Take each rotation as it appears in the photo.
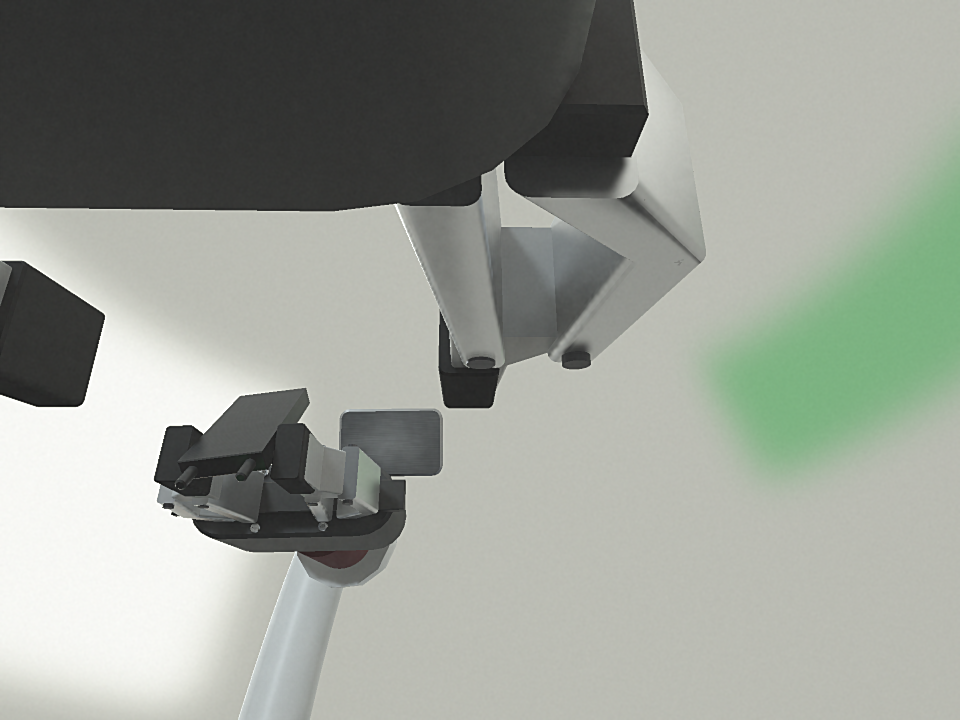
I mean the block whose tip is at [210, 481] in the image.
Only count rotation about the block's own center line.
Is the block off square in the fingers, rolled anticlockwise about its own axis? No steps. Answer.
Yes
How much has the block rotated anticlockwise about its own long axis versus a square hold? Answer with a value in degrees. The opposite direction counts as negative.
7
